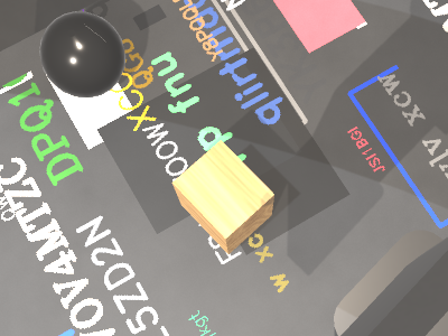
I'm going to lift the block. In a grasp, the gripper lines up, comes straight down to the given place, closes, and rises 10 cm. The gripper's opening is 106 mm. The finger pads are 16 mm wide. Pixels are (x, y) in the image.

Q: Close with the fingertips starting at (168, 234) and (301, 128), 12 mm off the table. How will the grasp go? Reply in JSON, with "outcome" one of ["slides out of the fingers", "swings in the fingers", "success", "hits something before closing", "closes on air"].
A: {"outcome": "success"}
